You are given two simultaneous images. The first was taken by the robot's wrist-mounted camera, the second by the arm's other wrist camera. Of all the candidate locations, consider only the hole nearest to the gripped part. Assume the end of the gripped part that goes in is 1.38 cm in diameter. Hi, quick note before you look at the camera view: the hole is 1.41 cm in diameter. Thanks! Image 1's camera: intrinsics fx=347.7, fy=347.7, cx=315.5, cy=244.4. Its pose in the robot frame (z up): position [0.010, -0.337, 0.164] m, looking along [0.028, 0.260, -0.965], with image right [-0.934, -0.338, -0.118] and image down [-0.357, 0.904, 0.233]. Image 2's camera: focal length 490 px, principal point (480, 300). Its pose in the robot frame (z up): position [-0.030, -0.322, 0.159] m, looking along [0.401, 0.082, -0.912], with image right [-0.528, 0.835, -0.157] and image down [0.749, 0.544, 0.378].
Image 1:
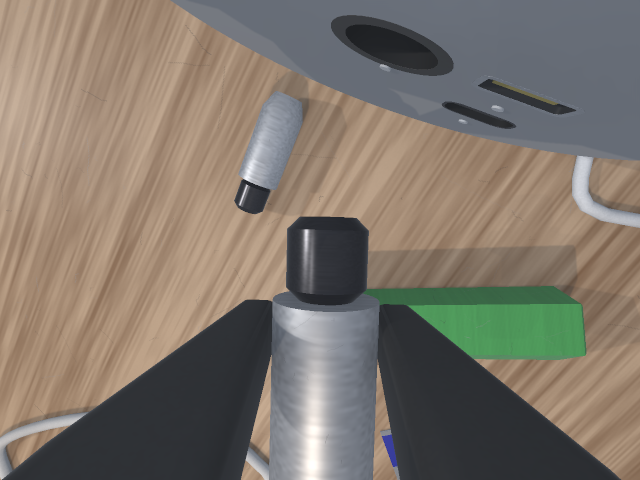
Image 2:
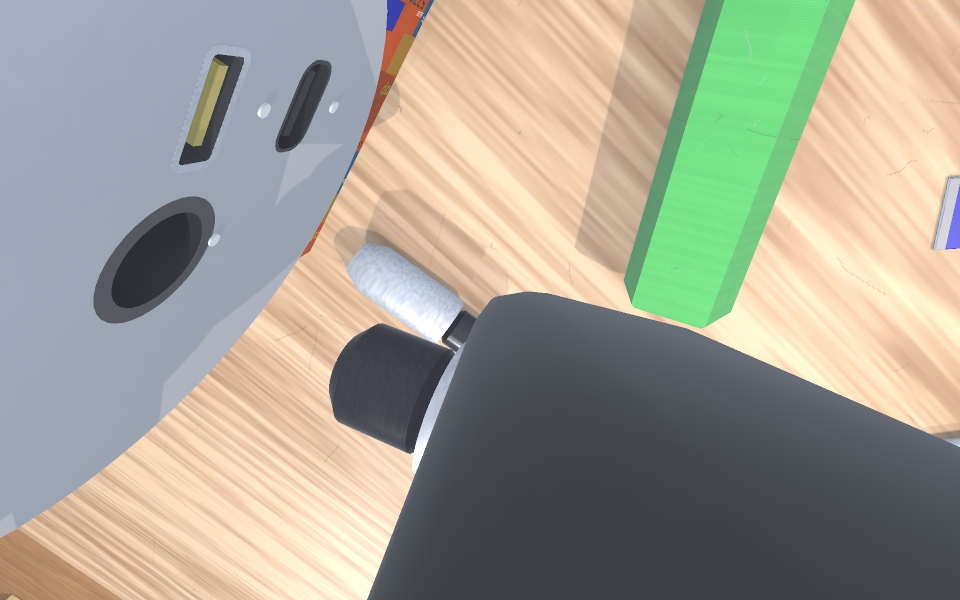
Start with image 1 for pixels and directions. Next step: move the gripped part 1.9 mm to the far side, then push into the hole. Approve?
No. That move goes the wrong way. Swing the gripped part's tail end 19° left and 12° to the far side, pivoting on its tip. Shift the gripped part 1.9 mm to the near side. Then guide it straight in.
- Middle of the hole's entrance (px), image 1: (390, 48)
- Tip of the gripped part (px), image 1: (328, 217)
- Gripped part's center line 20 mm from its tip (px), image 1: (324, 333)
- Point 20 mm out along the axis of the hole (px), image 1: (341, 180)
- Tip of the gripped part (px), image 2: (351, 367)
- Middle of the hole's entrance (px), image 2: (160, 260)
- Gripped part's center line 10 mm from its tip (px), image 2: (418, 395)
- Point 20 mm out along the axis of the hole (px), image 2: (300, 346)
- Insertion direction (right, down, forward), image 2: [-0.83, -0.54, -0.08]
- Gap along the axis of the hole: 26.7 mm
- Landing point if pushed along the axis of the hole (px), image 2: (171, 255)
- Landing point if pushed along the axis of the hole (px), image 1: (390, 52)
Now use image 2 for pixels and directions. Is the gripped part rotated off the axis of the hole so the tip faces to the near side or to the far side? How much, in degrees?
21° to the far side
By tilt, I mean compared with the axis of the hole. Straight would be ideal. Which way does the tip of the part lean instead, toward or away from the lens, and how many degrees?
Away from the lens, 21°
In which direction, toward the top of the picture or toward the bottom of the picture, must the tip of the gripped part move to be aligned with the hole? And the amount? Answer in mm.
1.2 mm down
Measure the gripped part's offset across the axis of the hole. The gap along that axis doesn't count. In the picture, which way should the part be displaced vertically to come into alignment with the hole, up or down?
Down
